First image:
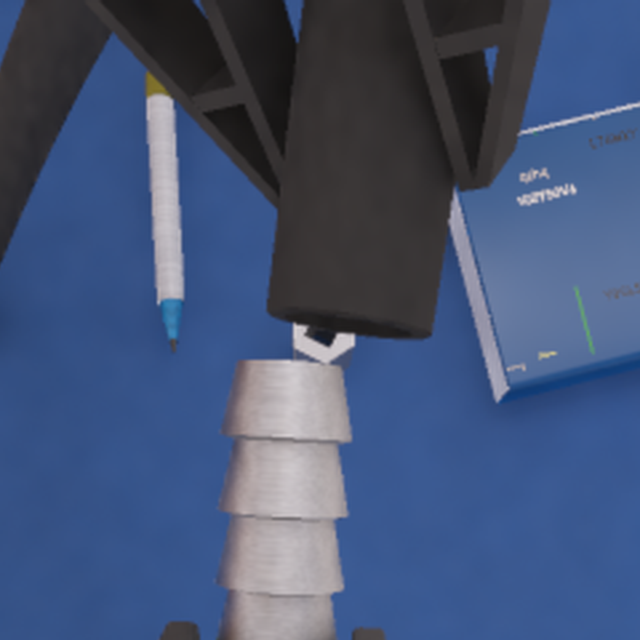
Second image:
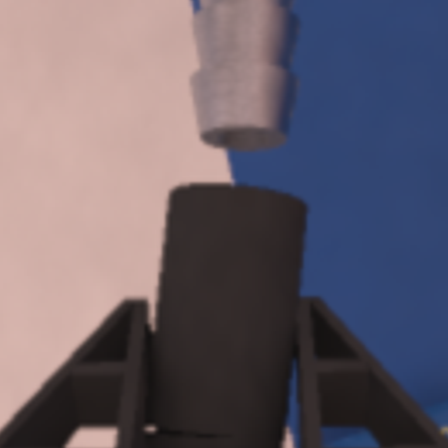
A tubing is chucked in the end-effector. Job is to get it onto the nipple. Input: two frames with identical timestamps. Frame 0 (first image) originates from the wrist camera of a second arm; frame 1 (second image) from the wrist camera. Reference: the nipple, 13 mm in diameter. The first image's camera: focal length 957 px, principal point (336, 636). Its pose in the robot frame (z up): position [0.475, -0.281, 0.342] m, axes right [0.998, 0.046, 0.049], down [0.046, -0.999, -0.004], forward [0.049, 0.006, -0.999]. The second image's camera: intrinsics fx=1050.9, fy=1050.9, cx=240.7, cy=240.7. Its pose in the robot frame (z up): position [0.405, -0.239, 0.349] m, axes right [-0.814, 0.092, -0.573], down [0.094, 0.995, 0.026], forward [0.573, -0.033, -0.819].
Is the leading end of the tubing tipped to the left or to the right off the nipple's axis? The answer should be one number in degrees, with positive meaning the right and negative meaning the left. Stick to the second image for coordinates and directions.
+4
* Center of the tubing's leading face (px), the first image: (348, 326)
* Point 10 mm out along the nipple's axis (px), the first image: (294, 256)
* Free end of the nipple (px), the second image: (243, 138)
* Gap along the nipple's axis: 4.8 mm
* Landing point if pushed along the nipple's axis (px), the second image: (239, 160)
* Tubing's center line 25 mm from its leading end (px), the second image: (217, 401)
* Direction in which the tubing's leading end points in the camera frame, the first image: [-0.14, 0.97, 0.21]
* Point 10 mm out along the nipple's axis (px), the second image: (241, 223)
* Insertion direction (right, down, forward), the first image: [-0.06, 0.98, 0.19]
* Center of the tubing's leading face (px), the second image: (238, 198)

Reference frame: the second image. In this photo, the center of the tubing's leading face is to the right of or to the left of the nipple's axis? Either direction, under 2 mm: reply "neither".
neither
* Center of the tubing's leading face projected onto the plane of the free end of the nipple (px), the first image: (346, 374)
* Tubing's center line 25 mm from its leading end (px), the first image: (384, 63)
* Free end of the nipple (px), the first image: (289, 365)

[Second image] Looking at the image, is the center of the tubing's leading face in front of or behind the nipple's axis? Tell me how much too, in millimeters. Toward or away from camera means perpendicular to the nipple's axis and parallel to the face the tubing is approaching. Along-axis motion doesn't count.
Behind, 9.5 mm

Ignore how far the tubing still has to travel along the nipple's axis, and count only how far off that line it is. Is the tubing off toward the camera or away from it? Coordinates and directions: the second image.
away
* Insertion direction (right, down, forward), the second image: [0.02, -0.98, 0.20]

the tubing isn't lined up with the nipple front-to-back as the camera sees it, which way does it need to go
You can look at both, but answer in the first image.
forward, toward the camera

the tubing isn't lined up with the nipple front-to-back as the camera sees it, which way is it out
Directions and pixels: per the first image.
back, away from the camera

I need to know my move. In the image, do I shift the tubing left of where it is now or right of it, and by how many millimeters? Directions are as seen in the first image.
Left of it, 5.7 mm

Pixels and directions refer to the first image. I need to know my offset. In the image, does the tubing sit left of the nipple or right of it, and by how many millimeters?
Right of it, 5.7 mm
